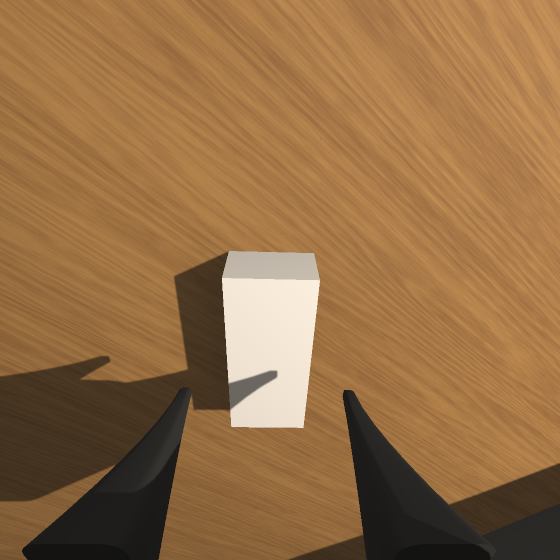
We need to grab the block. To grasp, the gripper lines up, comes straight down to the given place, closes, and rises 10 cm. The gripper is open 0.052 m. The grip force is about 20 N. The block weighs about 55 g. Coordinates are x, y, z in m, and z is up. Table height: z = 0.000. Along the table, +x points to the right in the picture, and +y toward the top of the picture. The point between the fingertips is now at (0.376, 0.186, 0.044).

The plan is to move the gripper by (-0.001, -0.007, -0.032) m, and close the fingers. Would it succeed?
Yes.

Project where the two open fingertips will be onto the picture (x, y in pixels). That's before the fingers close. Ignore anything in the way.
(206, 342) and (326, 345)

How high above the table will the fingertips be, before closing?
0.012 m

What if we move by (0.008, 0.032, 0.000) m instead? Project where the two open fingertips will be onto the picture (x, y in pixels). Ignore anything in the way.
(204, 316) and (381, 320)

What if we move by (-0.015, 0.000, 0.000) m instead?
(147, 391) and (300, 393)

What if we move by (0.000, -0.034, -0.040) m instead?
(217, 374) and (322, 375)

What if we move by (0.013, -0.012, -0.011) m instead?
(235, 388) and (368, 390)
